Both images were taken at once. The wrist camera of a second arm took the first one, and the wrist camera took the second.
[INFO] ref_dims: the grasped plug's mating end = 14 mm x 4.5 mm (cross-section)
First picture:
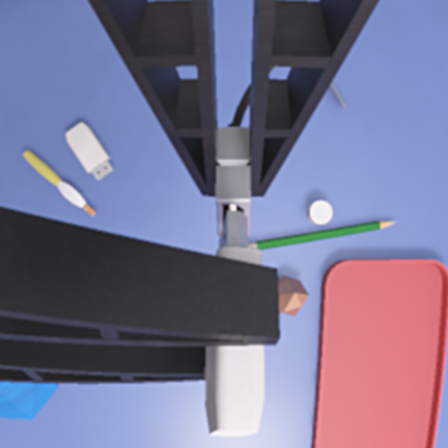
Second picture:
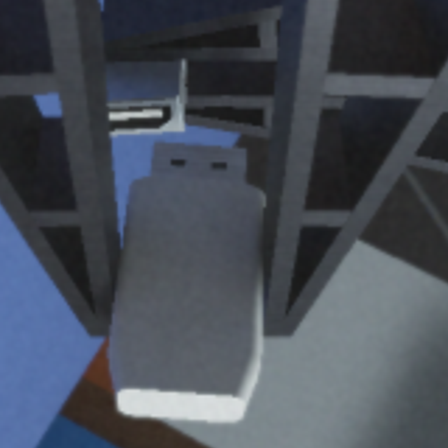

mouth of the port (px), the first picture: (233, 219)
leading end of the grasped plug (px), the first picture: (233, 226)
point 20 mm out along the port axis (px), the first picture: (232, 296)
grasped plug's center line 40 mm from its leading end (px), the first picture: (232, 416)
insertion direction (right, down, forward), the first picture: [0.01, -0.84, 0.54]
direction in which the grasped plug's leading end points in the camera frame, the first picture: [0.01, -0.86, 0.51]
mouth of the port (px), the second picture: (127, 118)
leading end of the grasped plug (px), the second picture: (199, 153)
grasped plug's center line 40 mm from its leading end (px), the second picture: (182, 384)
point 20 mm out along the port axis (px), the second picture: (117, 214)
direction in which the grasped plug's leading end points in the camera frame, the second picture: [0.05, -0.86, 0.51]
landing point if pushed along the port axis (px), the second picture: (200, 114)
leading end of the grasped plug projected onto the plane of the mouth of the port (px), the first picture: (233, 193)

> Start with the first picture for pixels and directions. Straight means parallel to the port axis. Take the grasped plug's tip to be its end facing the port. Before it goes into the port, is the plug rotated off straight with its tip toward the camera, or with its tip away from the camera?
It's rotated with its tip toward the camera.

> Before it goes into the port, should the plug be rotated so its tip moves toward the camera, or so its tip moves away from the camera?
It should be rotated so its tip moves away from the camera.

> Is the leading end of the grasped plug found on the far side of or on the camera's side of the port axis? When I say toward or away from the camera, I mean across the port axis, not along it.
camera's side

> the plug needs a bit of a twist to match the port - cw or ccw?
ccw

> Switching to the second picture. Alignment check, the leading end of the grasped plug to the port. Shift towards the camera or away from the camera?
away

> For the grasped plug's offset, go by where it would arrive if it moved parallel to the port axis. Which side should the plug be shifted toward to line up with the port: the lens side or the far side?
the far side
